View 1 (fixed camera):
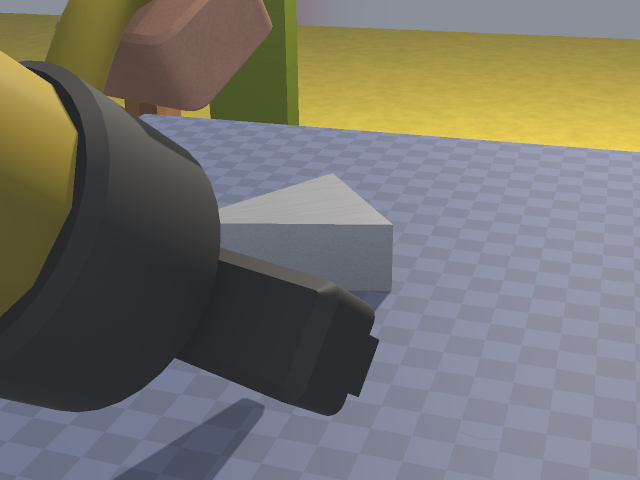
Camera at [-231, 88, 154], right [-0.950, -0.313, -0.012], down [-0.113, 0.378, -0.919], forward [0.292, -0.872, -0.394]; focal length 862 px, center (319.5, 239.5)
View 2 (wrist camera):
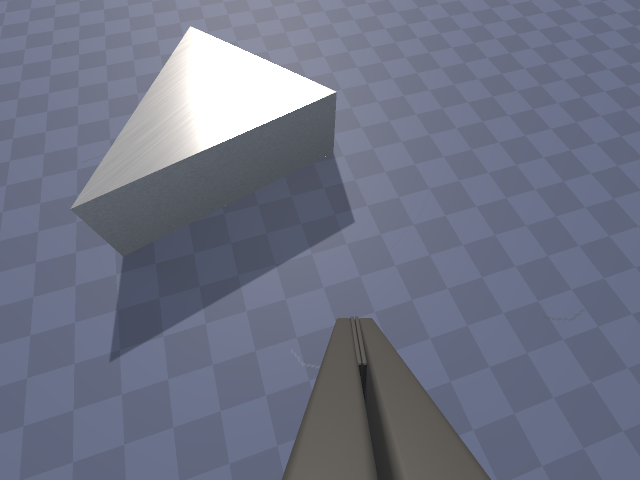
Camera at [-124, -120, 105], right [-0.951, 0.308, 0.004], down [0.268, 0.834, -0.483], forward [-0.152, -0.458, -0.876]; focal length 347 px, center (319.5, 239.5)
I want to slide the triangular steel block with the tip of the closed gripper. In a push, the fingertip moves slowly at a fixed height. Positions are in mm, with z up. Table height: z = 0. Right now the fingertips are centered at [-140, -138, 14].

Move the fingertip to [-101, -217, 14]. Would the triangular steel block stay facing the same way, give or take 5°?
No.

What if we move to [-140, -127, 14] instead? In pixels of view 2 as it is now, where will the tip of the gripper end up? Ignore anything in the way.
[369, 377]

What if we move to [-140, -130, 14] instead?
[365, 366]

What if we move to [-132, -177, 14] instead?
[285, 223]

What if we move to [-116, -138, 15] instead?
[262, 363]
